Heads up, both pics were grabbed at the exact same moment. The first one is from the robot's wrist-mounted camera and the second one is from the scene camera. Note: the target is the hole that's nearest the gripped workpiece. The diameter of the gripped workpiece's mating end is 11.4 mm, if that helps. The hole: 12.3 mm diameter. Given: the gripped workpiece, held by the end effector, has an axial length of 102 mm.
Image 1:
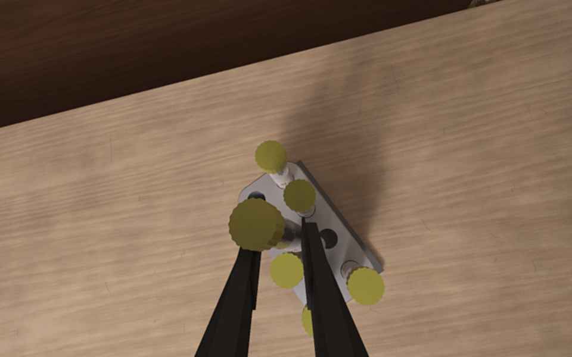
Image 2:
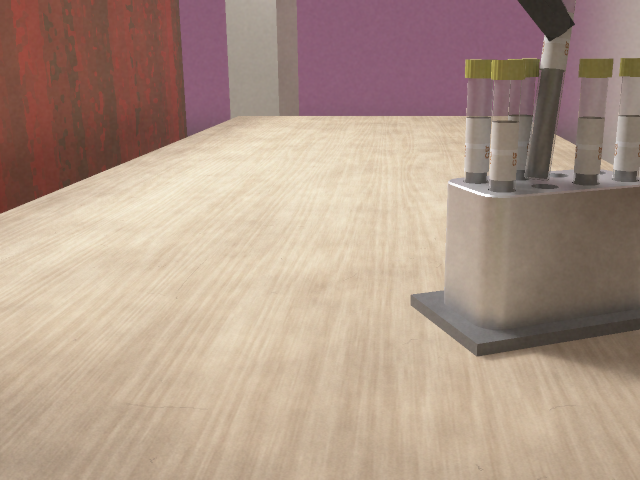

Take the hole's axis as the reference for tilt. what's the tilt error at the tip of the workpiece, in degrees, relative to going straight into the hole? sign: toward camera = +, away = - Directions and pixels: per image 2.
+9°
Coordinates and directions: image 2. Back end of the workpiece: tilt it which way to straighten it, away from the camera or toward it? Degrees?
Toward the camera, 9°
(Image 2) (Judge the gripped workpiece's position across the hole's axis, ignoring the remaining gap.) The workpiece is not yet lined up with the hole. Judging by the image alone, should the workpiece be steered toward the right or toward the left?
Toward the right
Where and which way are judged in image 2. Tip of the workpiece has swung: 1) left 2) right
1
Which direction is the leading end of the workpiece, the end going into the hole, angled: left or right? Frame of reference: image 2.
left
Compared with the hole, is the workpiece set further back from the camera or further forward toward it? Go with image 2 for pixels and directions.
Further back
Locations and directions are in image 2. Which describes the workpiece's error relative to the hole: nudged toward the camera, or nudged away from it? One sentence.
It's nudged away from the camera.
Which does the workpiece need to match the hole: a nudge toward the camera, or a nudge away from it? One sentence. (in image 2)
It needs a nudge toward the camera.
